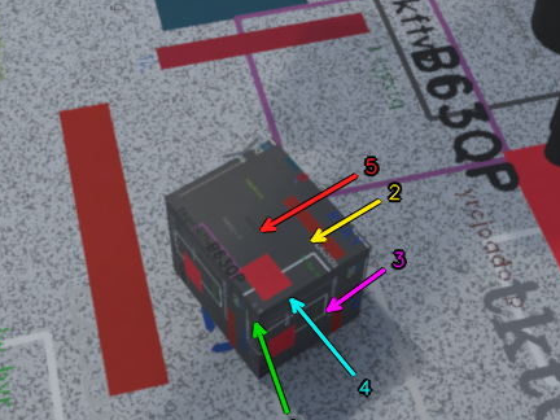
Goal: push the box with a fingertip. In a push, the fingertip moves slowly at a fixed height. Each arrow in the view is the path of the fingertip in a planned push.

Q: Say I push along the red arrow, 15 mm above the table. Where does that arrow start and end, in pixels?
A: From (355, 176) to (263, 229)

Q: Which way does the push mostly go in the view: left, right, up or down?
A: left

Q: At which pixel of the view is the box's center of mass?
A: (265, 258)

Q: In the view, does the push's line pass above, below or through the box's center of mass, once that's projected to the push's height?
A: Above it

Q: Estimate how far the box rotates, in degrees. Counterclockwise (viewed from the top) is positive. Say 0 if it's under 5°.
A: 31
